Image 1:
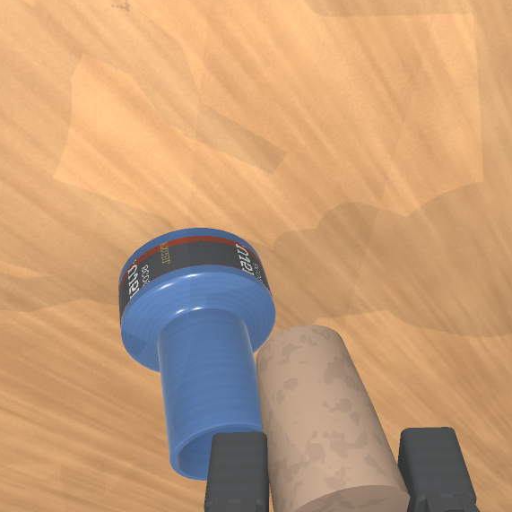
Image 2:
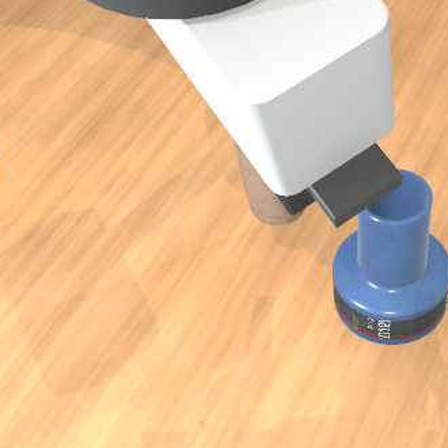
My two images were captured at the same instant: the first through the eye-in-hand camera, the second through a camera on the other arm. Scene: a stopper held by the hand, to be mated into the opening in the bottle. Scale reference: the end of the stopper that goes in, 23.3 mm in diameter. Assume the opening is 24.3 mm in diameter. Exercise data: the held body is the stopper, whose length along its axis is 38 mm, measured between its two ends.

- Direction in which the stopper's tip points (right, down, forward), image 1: [-0.21, -0.66, 0.73]
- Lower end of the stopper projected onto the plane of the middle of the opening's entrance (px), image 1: [298, 348]
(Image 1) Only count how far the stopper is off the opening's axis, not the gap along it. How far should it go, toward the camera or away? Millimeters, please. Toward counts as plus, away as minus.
-36 mm
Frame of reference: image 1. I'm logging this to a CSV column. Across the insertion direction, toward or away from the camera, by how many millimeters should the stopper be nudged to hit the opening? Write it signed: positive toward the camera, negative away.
-36
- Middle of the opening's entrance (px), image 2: [395, 195]
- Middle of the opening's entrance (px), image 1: [223, 453]
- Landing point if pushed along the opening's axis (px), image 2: [278, 206]
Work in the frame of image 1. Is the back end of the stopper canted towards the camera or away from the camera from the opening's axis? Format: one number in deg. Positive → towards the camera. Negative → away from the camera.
+2
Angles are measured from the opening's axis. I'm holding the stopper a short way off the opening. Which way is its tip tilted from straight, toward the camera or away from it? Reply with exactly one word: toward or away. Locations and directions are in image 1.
away
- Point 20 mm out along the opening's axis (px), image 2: [396, 157]
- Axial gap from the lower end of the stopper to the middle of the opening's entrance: 2 mm
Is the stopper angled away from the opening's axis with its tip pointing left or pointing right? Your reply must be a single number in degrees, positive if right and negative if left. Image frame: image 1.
+2
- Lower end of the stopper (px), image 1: [300, 355]
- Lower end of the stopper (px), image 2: [278, 203]
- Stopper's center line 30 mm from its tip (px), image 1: [334, 479]
